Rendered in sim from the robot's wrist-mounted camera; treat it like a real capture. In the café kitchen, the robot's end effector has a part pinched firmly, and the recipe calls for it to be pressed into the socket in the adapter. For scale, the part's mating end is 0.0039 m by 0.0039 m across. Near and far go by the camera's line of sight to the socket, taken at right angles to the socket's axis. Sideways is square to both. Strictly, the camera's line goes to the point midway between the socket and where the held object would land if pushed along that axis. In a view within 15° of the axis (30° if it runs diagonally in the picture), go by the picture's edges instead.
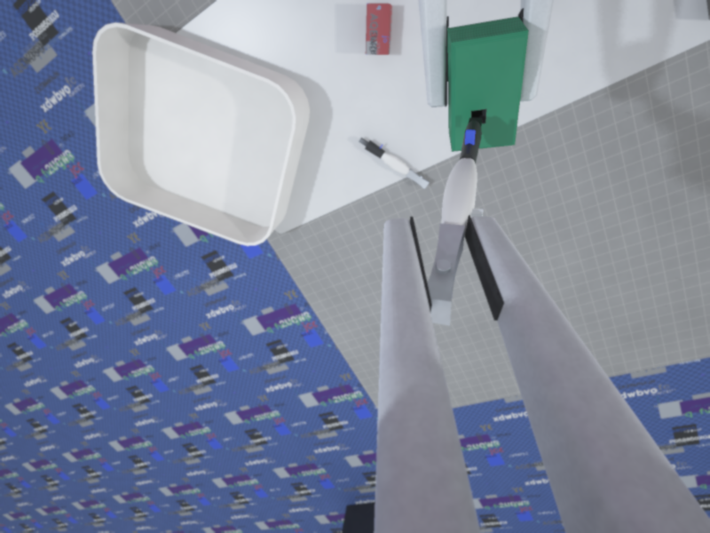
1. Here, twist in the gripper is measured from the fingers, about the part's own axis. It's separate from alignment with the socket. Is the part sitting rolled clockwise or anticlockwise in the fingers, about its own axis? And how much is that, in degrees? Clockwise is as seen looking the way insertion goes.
Anticlockwise, 7°

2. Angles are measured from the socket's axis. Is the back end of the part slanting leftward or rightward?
It slants leftward.

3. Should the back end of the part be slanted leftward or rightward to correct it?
It should be slanted rightward.

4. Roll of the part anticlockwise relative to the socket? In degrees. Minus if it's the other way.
-2

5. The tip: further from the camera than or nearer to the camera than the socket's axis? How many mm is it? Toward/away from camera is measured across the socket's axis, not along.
Further, 0.2 mm

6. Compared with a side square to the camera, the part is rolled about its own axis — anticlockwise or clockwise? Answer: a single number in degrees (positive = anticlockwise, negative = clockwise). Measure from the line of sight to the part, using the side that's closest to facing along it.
6

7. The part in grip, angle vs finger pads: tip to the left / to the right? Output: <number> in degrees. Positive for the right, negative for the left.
19
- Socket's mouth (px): (478, 117)
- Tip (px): (475, 123)
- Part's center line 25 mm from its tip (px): (466, 167)
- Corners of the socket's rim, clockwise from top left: (471, 111), (486, 109), (485, 123), (470, 124)
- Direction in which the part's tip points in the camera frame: [0.30, -0.71, 0.64]
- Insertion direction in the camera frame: [0.09, -0.71, 0.70]
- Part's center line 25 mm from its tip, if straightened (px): (486, 166)
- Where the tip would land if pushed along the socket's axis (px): (474, 119)
